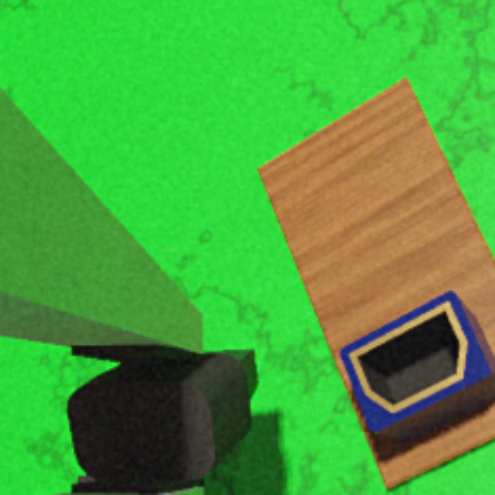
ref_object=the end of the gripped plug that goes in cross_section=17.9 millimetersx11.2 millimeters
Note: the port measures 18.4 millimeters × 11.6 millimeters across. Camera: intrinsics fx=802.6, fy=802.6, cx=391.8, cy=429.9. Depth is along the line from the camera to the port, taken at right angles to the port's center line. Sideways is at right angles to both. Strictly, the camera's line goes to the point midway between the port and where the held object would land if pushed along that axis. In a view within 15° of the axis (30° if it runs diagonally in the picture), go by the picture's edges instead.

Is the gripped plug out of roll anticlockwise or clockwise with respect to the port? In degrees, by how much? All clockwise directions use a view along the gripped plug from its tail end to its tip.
25 degrees clockwise

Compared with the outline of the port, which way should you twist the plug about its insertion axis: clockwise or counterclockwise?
Twist it counterclockwise.
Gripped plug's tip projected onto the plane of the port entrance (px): x=228, y=385

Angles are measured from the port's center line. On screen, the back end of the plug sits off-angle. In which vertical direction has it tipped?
Down
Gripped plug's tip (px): x=212, y=379

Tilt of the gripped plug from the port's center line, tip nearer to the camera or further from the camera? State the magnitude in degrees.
23 degrees further
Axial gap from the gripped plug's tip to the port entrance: 6 mm
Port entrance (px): x=412, y=361

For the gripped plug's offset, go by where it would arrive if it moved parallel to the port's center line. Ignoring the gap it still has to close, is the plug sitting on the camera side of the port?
No

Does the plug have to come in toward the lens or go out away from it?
in
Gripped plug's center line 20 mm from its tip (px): x=172, y=408
